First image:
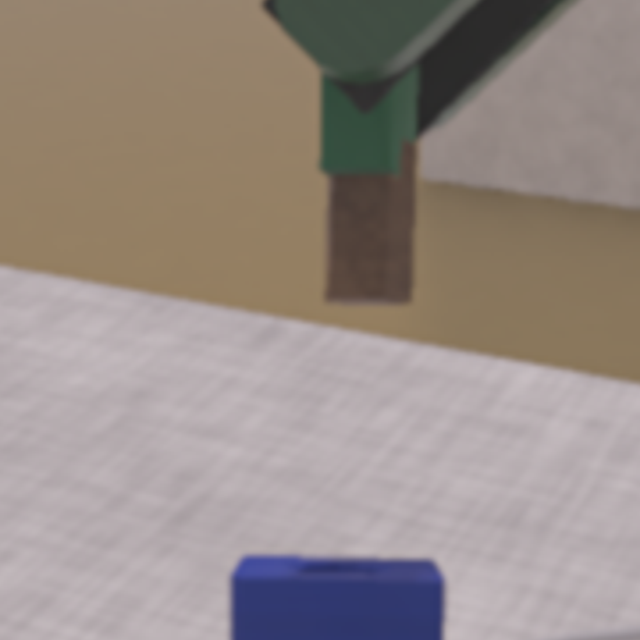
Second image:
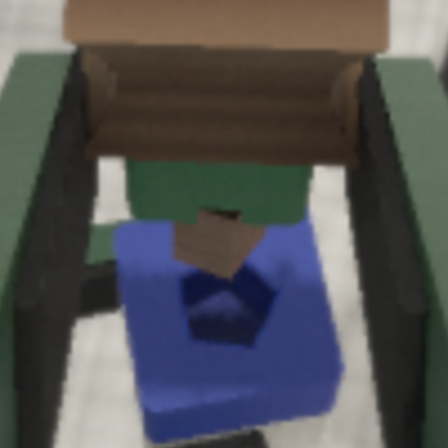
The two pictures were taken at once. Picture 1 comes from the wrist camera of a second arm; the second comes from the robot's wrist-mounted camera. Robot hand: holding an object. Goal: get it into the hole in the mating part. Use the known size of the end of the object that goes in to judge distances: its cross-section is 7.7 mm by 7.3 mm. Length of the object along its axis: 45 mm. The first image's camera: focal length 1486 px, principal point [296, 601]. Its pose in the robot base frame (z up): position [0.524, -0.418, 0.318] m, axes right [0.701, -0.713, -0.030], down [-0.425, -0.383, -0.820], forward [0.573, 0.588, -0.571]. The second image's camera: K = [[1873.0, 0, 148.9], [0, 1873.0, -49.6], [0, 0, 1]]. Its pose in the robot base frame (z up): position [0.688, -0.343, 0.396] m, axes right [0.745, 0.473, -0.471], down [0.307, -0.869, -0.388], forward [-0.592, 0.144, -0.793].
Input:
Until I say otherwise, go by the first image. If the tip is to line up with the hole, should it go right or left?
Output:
Left

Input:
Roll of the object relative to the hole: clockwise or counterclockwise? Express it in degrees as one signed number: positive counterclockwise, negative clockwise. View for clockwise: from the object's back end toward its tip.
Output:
-12

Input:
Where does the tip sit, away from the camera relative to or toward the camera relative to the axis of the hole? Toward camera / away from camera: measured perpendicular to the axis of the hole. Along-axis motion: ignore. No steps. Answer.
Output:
Toward

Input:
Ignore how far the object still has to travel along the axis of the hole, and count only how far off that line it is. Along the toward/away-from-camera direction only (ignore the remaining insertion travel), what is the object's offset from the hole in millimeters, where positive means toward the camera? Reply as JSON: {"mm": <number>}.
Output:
{"mm": 1.8}

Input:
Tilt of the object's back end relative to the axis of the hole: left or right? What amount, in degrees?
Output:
0°
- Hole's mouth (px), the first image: [338, 567]
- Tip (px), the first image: [365, 303]
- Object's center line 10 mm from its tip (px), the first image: [368, 181]
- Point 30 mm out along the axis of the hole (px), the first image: [346, 215]
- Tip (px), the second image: [215, 234]
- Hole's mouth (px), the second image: [227, 300]
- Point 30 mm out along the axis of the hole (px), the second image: [235, 174]
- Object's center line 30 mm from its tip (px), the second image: [222, 73]
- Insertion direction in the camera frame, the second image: [0.01, 0.48, 0.87]
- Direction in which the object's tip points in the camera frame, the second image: [0.01, 0.48, 0.87]
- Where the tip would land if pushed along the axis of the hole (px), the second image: [211, 322]
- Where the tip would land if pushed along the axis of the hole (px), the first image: [358, 569]
